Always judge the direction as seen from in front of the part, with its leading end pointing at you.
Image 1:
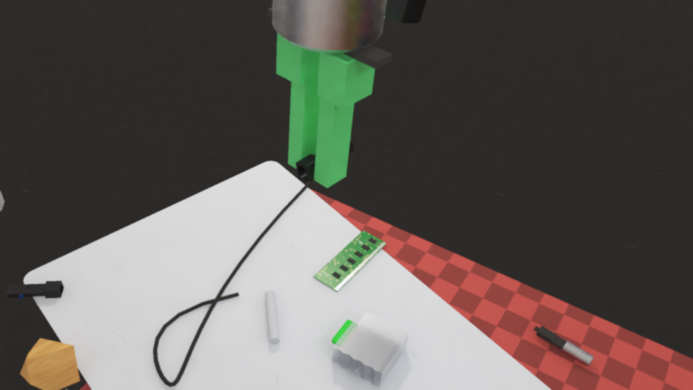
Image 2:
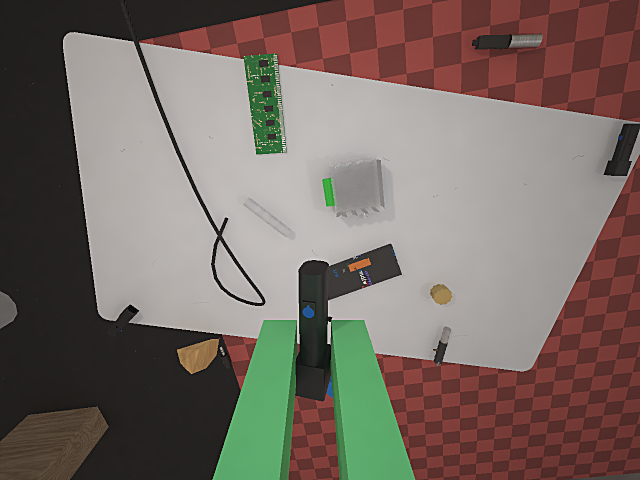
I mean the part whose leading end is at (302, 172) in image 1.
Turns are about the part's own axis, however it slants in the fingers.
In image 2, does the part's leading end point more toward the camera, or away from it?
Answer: away
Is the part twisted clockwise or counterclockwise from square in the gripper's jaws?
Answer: counterclockwise
